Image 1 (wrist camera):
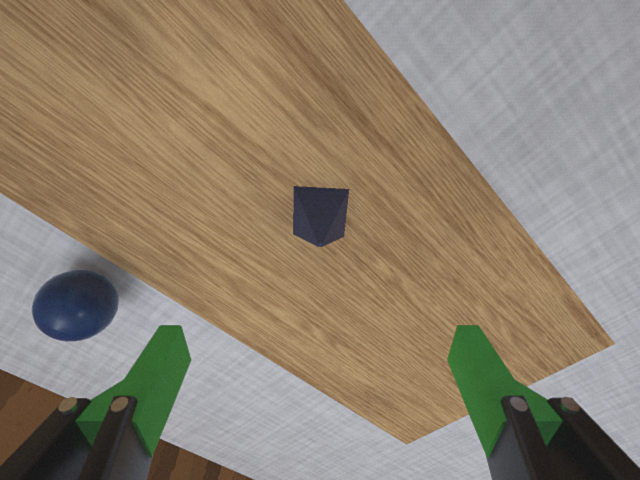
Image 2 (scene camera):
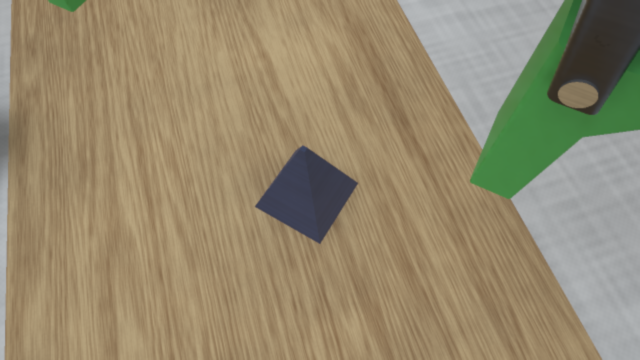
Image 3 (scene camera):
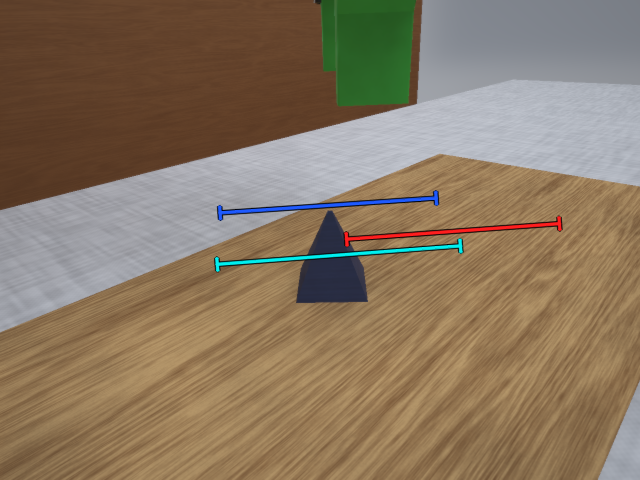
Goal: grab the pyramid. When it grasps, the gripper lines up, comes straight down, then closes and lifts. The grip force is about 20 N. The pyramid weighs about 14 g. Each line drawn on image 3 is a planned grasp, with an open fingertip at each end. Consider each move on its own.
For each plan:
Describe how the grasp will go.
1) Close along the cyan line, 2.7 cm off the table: The fingers miss it, and close on air.
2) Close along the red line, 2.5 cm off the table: A finger hits the pyramid on the way in.
